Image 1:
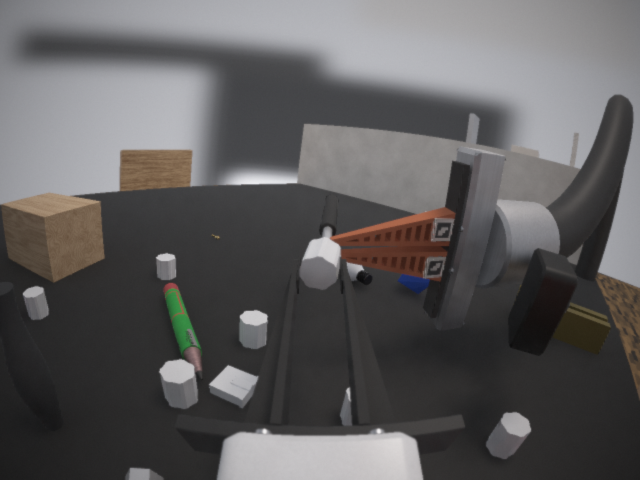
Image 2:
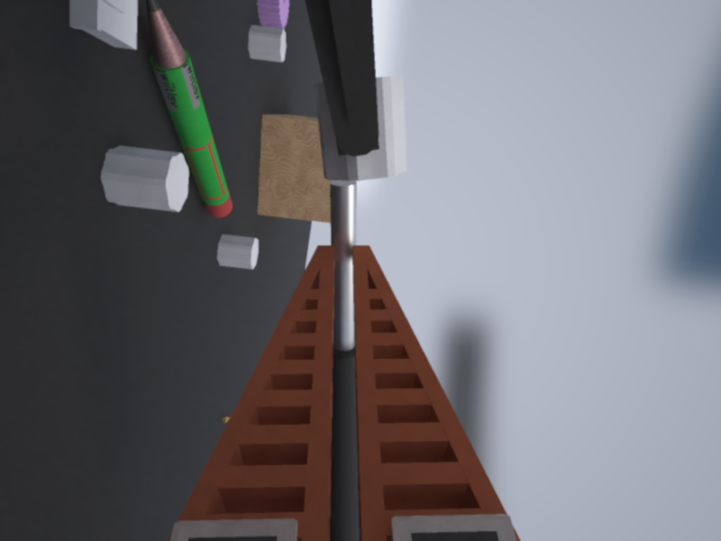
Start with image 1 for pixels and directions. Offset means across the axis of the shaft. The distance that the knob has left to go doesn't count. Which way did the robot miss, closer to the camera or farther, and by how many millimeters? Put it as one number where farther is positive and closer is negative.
-6 mm
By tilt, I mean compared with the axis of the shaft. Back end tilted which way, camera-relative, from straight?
Away from the camera.
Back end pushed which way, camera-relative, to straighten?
Toward the camera.
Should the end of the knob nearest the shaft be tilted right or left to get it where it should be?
left
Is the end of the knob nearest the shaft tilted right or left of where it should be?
right
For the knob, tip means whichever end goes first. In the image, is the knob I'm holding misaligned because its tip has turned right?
Yes
